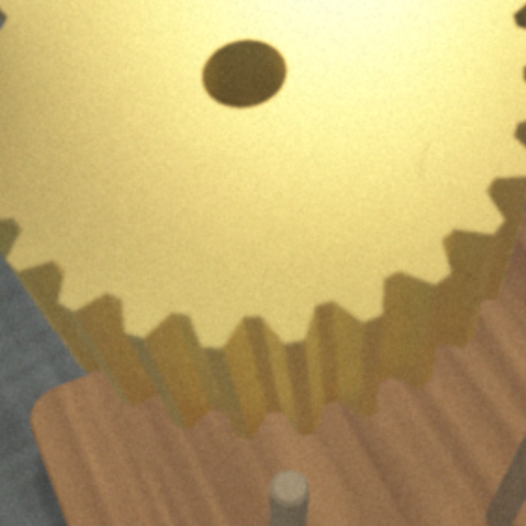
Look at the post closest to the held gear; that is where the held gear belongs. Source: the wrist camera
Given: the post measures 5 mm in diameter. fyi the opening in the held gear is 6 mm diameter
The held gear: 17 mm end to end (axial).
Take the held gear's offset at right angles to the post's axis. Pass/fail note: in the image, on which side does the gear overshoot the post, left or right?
Left
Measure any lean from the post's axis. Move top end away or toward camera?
away
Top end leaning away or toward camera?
toward
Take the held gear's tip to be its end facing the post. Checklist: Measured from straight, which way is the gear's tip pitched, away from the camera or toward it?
The tip is pitched 8.7° away from the camera.
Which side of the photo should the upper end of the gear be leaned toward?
The right.
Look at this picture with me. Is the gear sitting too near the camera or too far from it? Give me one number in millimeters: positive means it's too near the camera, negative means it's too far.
-4.3 mm
